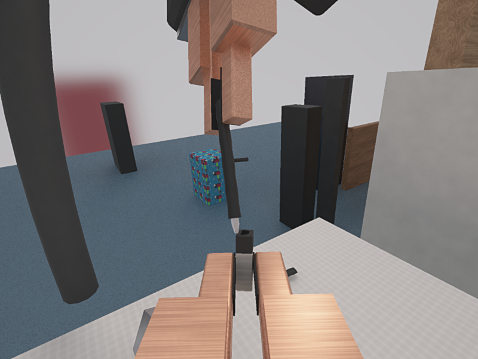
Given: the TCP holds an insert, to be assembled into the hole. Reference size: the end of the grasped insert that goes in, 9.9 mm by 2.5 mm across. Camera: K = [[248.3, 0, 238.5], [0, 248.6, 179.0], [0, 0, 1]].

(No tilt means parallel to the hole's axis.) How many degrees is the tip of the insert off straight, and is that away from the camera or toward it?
8°, toward the camera
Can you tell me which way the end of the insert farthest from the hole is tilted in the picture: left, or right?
Left
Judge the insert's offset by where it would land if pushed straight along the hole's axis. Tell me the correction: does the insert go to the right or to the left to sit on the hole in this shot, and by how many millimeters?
To the right, 3.8 millimeters
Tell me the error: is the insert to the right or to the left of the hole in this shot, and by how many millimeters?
To the left, 3.8 millimeters
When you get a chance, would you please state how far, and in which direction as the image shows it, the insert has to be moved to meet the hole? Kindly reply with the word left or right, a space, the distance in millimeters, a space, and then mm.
right 3.8 mm
